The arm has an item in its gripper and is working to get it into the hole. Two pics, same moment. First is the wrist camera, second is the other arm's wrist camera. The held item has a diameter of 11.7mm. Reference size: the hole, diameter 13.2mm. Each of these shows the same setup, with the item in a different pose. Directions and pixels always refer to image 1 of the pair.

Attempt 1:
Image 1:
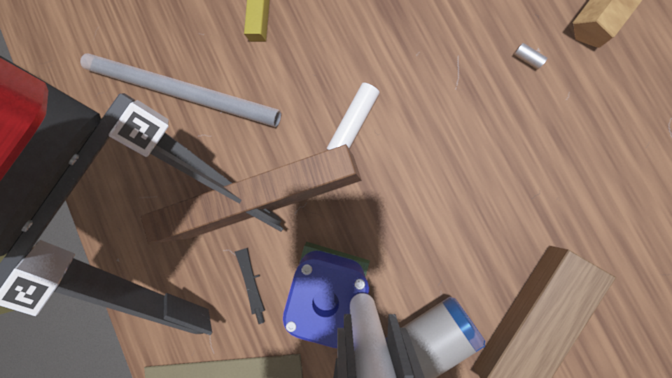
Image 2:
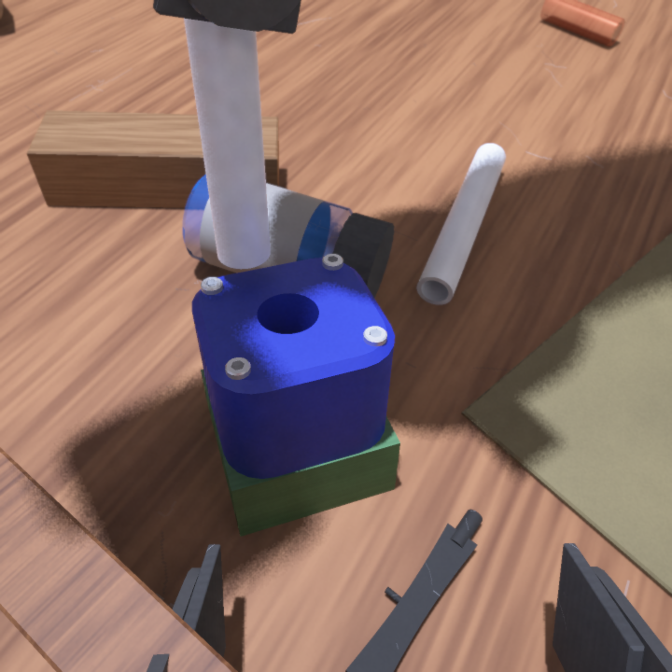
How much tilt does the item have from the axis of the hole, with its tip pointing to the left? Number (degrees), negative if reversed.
-1

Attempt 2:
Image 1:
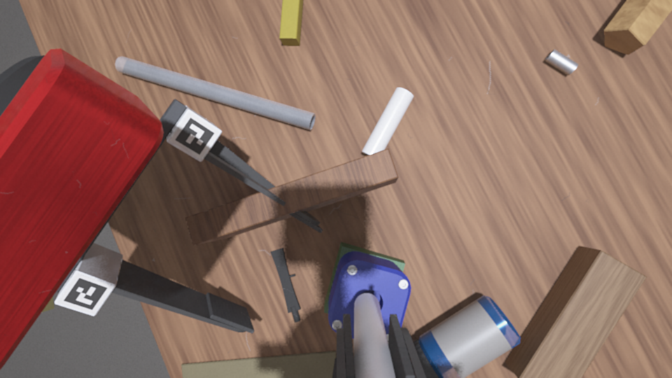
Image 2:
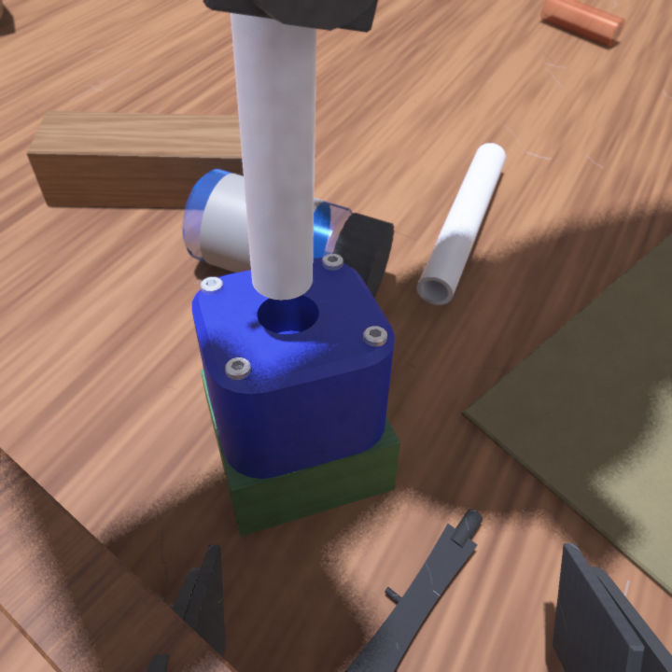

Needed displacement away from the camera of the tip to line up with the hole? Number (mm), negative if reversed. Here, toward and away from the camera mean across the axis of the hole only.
+3.1

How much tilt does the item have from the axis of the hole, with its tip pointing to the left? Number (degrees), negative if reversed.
-3

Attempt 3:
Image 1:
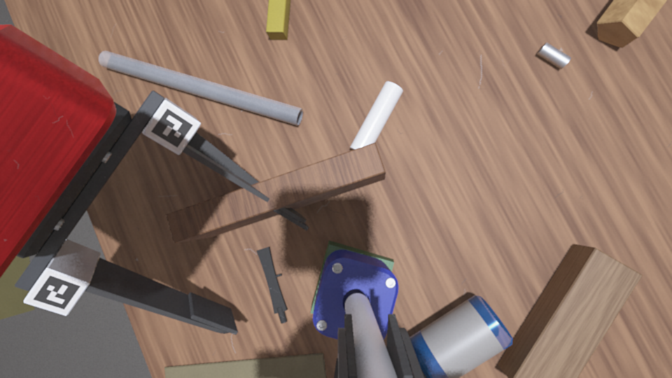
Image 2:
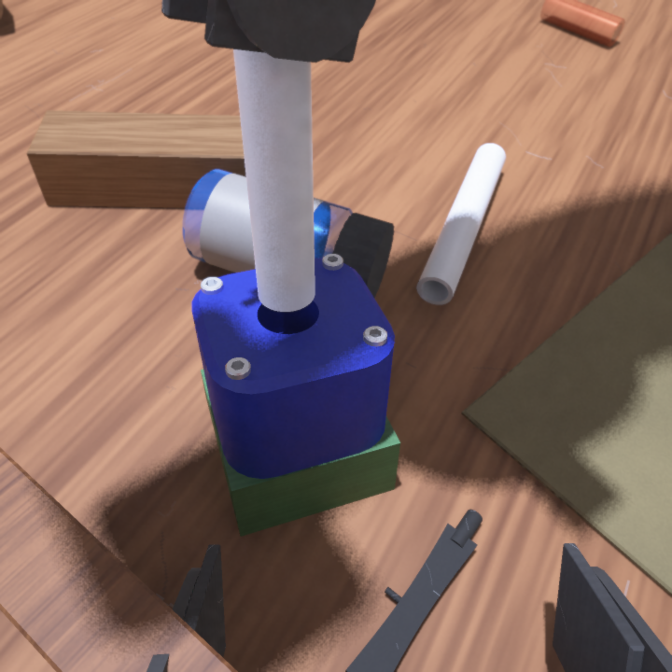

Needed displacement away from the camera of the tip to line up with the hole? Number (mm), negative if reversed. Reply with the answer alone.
-0.1

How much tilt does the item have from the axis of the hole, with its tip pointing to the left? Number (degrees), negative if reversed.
0
